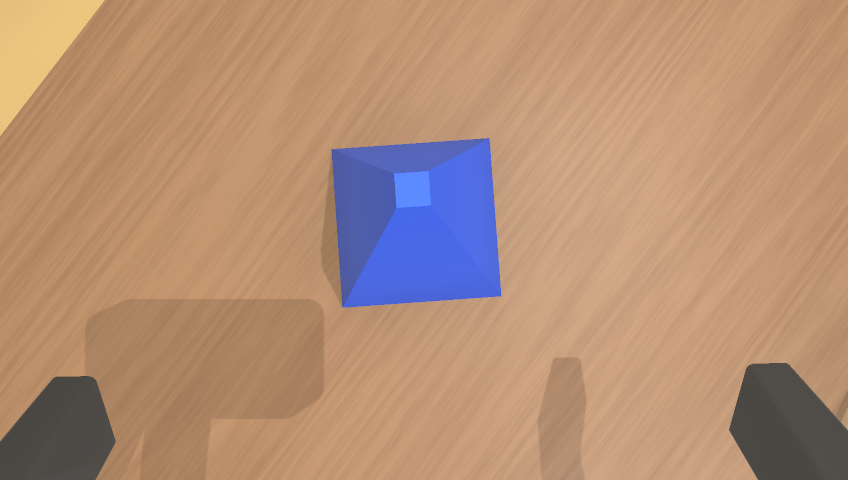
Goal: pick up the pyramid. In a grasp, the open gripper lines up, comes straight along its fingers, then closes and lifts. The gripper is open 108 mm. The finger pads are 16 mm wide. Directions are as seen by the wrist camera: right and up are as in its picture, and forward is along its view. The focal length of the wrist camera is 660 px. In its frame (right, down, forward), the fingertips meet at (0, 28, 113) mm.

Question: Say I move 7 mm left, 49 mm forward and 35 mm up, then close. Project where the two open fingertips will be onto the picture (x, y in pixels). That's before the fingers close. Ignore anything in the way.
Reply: (172, 216) and (612, 208)

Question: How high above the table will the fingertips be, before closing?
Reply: 28 mm

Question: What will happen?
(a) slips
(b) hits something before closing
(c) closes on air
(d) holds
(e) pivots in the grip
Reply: d

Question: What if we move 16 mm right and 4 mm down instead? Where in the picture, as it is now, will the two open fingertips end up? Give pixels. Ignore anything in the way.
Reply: (202, 435) and (833, 423)

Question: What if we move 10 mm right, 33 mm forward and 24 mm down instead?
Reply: (222, 479) and (710, 470)

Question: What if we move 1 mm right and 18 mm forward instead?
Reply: (157, 387) and (700, 377)

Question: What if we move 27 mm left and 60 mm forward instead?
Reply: (113, 352) and (526, 344)

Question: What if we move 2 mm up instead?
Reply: (106, 402) and (737, 390)

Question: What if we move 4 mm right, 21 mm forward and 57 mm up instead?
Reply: (177, 103) and (706, 94)

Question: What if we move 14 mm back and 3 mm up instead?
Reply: (62, 413) and (780, 399)
